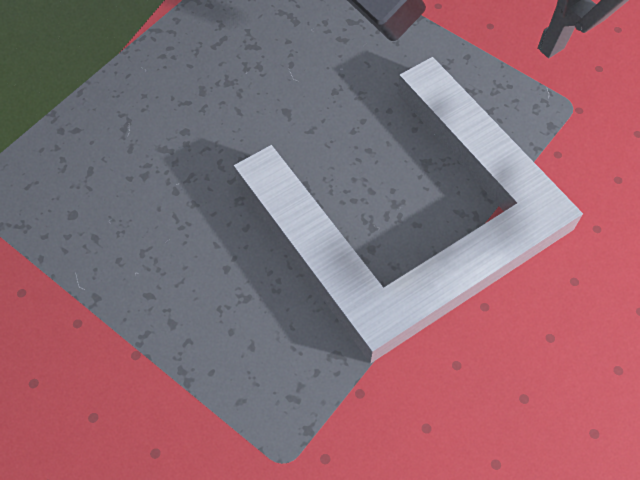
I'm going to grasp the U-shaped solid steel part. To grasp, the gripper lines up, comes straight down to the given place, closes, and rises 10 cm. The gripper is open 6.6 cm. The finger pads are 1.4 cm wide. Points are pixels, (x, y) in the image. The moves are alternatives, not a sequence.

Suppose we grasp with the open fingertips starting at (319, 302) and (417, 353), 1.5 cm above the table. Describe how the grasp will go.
It slips out as the fingers close.

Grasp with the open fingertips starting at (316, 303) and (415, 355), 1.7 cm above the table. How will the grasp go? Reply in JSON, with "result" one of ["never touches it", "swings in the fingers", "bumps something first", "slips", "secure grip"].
{"result": "slips"}
